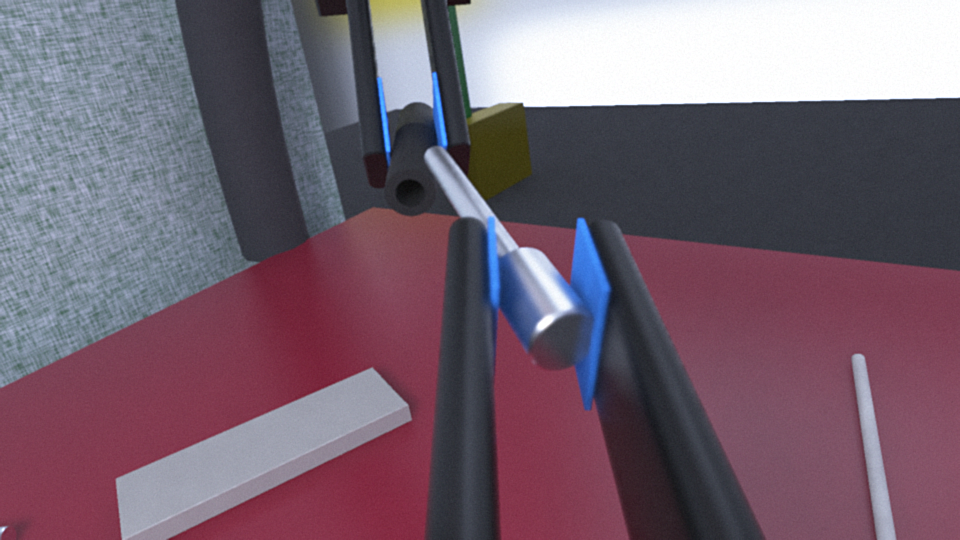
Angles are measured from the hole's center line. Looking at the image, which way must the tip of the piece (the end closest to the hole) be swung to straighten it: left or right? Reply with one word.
right

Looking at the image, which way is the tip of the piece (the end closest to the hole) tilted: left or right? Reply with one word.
left

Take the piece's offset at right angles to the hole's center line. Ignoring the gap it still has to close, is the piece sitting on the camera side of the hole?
Yes

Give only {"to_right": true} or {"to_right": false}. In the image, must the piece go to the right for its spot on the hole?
{"to_right": false}

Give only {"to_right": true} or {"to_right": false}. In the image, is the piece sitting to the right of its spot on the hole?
{"to_right": true}
